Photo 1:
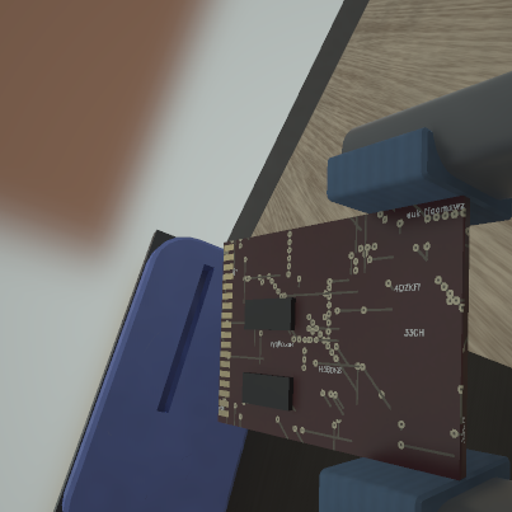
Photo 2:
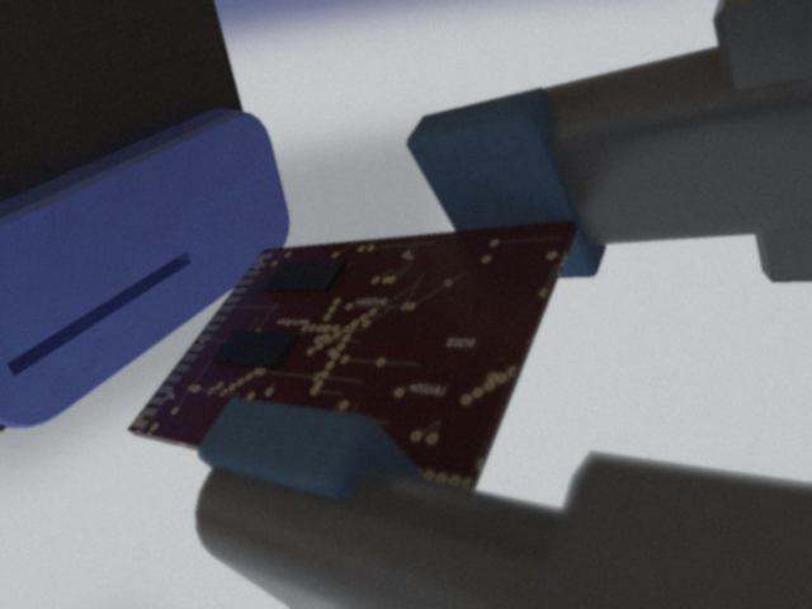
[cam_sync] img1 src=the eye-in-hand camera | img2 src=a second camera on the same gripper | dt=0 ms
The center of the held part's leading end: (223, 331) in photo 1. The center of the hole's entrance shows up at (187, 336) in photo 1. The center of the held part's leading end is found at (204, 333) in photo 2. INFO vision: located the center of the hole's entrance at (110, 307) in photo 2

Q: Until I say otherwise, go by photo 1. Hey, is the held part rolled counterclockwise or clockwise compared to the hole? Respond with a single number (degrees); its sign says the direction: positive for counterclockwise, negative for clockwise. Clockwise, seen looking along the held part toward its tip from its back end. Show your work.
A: Across its tip, its midline runs from (220, 421) to (226, 243)
Matched to the hole, that would run from (197, 420) to (248, 250)
So it's rolled about 16° counterclockwise
=> 16
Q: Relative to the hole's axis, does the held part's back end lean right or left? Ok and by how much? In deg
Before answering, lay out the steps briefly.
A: Tip at (223, 331)
50 mm back along its center line: (418, 335)
If it were straight, that would be at (348, 306)
The difference has a component of 77.0 px right
At about 6.1 px/mm, that's 77.0 / 6.1 = 12.6 mm
Its back end leans asin(12.6 / 50) = 15° that way, so its tip points left
=> Right, 15°
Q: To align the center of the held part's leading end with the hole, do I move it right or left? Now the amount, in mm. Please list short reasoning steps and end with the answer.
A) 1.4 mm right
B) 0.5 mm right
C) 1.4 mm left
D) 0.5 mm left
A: Tip at (223, 331), hole at (187, 336)
Gap along the axis ≈ 25.7 mm
Pushed straight in, it lands at (192, 337)
Its miss has a component of 5.8 px right
Scale that way ≈ 4.2 px/mm
Offset = 5.8 / 4.2 = 1.4 mm
=> C
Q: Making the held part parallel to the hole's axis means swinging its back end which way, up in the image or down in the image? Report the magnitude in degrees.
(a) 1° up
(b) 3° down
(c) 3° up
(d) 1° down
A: c
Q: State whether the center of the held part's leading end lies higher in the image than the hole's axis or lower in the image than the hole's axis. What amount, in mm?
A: Lower, 0.4 mm
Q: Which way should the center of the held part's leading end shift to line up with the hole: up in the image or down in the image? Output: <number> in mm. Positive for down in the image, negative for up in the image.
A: -0.4
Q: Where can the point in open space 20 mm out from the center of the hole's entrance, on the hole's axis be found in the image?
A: (209, 330)
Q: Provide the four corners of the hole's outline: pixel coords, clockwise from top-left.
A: (204, 263), (214, 267), (168, 413), (156, 411)
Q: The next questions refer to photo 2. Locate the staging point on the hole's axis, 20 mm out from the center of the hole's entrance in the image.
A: (183, 332)
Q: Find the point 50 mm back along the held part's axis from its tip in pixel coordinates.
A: (465, 344)
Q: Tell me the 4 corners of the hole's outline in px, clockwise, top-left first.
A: (6, 363), (187, 250), (191, 262), (14, 376)
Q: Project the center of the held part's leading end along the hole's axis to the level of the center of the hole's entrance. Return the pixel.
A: (107, 300)
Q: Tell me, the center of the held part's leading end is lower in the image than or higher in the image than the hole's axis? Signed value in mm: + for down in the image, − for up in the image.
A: -1.0
